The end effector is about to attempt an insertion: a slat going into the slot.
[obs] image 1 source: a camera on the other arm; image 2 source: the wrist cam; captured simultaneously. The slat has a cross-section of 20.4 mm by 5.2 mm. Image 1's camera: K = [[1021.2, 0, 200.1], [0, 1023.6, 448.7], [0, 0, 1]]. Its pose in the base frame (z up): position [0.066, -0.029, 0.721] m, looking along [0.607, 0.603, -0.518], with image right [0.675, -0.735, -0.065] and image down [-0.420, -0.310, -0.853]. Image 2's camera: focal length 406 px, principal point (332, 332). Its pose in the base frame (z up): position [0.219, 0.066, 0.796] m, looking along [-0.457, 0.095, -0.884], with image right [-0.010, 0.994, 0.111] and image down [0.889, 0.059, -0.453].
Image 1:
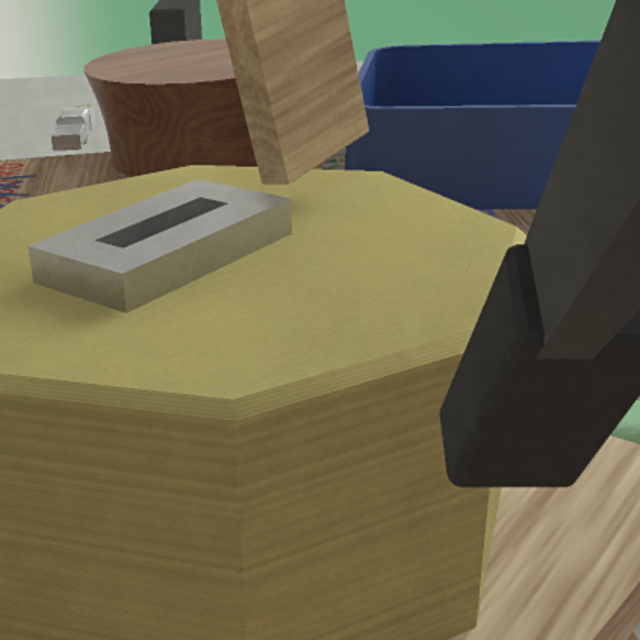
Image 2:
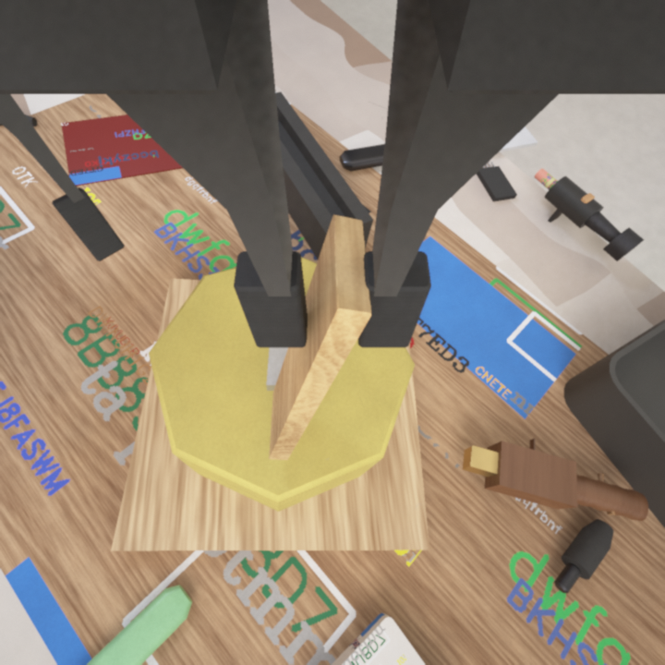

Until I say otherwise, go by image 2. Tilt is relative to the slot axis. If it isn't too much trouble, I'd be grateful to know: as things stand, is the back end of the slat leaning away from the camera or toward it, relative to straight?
Away
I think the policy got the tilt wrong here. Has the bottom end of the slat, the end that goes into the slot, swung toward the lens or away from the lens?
toward
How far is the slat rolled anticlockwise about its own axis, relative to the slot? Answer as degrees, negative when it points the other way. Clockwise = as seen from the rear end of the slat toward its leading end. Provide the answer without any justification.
0.0
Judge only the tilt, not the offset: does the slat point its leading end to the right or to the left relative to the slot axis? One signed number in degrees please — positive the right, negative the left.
-9.0
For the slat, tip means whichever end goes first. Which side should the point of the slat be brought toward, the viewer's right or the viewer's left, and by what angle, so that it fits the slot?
The viewer's right, 9.0°
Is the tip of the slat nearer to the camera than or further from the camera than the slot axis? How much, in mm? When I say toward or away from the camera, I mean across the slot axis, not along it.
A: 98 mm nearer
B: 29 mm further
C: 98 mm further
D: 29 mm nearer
D
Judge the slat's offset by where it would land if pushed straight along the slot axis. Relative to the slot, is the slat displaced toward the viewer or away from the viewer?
Toward the viewer
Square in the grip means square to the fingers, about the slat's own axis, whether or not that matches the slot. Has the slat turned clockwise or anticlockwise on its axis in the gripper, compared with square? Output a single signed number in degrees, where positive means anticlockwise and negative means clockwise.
1.5
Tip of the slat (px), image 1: (317, 157)
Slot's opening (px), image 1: (163, 221)
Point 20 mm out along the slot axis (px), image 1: (150, 65)
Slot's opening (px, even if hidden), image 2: (297, 338)
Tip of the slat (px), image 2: (279, 424)
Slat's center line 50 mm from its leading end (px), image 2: (321, 328)
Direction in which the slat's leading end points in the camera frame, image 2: [-0.26, 0.55, 0.79]
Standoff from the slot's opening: 2 mm
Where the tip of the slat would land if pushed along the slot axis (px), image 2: (279, 426)
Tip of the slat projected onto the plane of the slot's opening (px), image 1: (317, 169)
